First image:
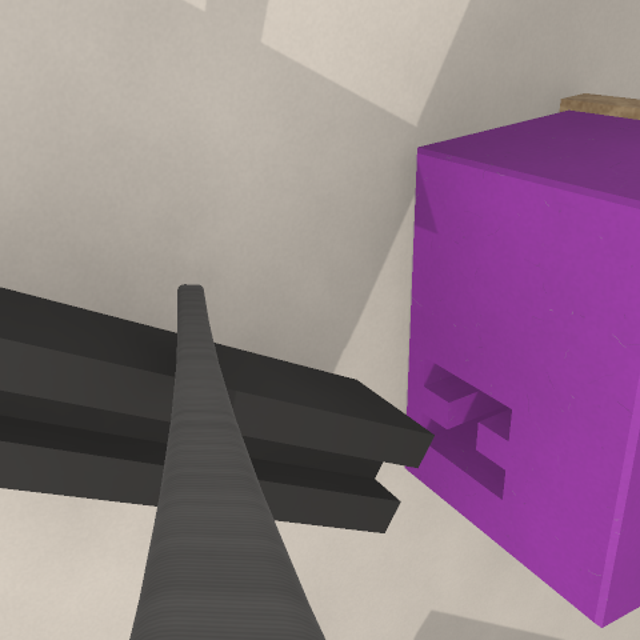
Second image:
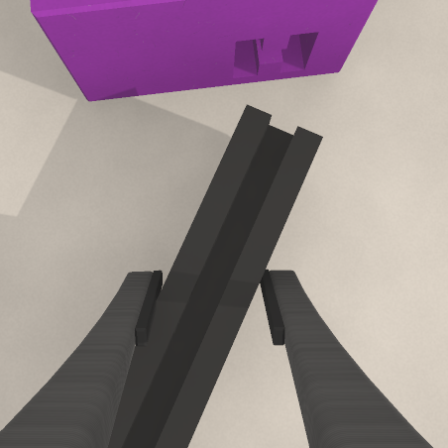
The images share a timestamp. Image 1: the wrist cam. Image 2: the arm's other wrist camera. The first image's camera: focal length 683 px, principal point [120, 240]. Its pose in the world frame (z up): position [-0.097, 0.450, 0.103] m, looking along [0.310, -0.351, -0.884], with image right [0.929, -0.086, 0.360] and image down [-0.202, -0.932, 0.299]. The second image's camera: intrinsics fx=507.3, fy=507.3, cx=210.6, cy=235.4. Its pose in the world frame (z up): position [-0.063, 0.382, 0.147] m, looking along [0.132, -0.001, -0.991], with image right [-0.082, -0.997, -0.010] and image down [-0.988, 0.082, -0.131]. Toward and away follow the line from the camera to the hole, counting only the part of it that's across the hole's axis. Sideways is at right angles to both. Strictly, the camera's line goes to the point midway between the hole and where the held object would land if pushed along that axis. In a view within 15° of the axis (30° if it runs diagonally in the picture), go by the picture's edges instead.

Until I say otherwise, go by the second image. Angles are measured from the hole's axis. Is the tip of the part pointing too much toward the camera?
No
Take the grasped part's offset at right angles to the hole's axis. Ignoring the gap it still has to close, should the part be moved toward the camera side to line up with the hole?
Yes
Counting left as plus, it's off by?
1.1 mm
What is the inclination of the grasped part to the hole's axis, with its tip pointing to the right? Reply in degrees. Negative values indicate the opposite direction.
30
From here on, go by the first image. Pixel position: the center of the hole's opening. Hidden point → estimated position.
[462, 425]
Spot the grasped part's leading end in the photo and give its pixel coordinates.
[370, 452]
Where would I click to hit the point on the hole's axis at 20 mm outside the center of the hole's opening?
[381, 459]
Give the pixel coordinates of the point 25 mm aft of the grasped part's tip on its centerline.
[272, 433]
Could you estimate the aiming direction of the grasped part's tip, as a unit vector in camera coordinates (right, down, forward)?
[0.85, 0.27, 0.45]
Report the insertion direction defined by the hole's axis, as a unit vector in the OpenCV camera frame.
[0.93, -0.24, 0.30]
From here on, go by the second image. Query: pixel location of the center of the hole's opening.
[272, 56]
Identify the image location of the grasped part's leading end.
[279, 134]
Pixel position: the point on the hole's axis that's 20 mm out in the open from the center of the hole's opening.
[282, 127]
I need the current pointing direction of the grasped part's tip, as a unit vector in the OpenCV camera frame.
[0.41, -0.90, 0.12]
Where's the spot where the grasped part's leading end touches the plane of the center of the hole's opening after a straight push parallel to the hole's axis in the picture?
[269, 60]
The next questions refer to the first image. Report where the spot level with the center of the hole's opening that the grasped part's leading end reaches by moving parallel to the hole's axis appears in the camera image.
[455, 418]
